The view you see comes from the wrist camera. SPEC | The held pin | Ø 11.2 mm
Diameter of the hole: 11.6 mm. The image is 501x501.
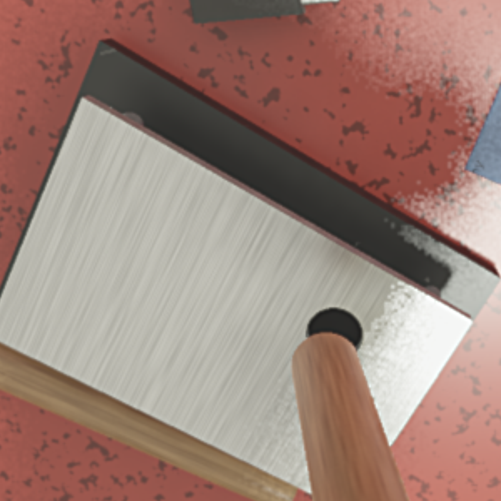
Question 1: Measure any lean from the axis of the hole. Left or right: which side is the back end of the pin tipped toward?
Right
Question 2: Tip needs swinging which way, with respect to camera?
Toward the camera.
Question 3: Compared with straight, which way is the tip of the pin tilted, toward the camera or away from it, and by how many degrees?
Away from the camera, 2.5°
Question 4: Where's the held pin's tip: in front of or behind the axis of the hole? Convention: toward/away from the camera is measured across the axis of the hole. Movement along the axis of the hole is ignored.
in front
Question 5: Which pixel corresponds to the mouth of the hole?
(334, 334)
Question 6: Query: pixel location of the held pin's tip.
(325, 365)
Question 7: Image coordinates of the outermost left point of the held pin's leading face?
(291, 361)
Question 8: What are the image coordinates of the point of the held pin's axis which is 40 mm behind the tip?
(355, 483)
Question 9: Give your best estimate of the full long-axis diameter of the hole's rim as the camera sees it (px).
58 px
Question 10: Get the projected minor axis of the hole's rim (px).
54 px
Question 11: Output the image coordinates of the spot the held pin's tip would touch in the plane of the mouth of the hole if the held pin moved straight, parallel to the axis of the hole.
(336, 300)
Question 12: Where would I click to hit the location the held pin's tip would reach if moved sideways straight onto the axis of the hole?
(323, 405)
